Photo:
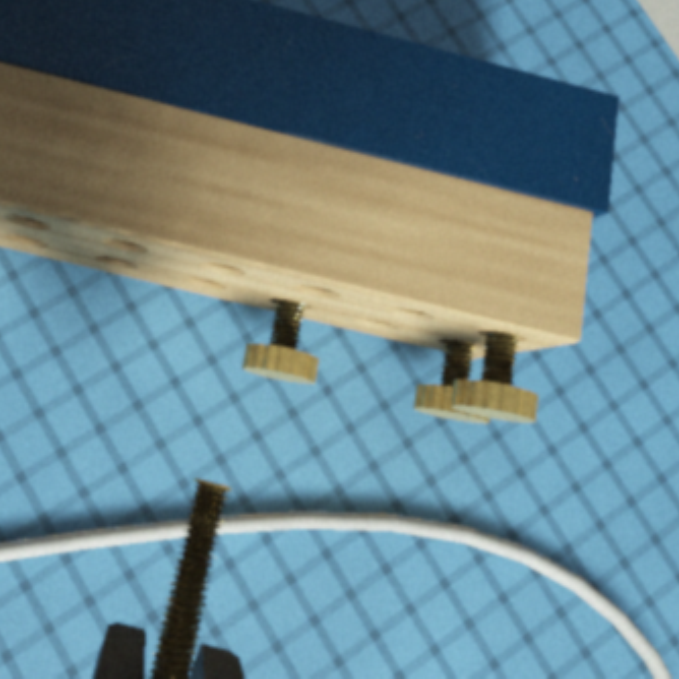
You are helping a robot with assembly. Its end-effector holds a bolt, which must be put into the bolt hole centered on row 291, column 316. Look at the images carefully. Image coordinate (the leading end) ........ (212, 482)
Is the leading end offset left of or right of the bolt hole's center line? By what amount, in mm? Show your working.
Leading end at (212, 482), bolt hole at (316, 291)
Gap along the axis ≈ 35.6 mm
Pushed straight in, it lands at (257, 250)
Its miss has a component of 65.7 px left
Scale that way ≈ 6.01 px/mm
Offset = 65.7 / 6.01 = 10.9 mm
Answer: 10.9 mm left
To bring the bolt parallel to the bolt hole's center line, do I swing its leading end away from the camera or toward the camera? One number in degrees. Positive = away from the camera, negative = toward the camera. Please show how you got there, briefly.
If it were straight, the bolt would be seen about 91° from end-on
It's seen about 89° from end-on
Its back end leans 91 - 89 = 2° toward the camera, so its leading end points away from the camera
Answer: -2
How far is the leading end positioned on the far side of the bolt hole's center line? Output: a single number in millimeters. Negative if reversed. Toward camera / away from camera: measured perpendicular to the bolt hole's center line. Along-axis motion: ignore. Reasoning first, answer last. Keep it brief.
Leading end at (212, 482), bolt hole at (316, 291)
Gap along the axis ≈ 35.6 mm
Pushed straight in, it lands at (257, 250)
Its miss has a component of 28.9 px toward the camera
Scale that way ≈ 1.25 px/mm
Offset = 28.9 / 1.25 = 23.1 mm
Answer: -23.1
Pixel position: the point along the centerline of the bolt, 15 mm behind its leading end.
(189, 589)
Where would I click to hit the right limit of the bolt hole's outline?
(335, 295)
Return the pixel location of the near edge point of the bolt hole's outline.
(318, 287)
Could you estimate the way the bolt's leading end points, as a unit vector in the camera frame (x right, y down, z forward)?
[0.24, -0.92, 0.30]
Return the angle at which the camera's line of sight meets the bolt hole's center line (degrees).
79
